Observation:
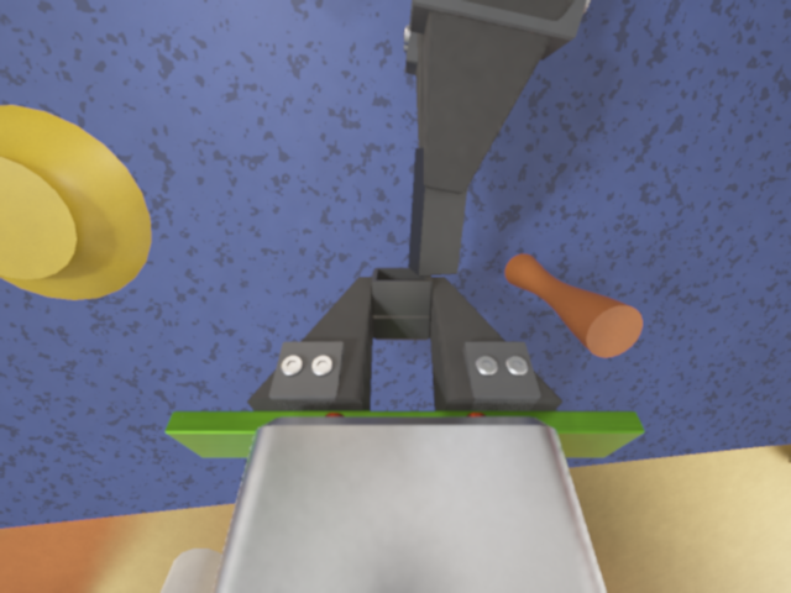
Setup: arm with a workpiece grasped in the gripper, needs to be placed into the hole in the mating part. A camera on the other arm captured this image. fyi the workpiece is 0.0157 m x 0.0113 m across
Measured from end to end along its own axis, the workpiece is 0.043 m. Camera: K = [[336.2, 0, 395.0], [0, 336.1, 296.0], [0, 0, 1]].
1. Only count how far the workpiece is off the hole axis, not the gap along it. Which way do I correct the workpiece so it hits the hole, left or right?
left
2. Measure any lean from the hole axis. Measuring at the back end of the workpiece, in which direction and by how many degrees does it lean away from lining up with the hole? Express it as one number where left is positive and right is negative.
-3°
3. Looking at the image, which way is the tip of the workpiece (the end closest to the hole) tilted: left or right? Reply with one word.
left
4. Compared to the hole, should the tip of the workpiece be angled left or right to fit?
Right.
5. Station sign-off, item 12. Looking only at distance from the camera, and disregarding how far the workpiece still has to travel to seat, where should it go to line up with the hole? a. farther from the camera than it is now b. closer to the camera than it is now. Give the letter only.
b
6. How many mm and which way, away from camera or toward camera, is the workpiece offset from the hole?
2.4 mm away from the camera.
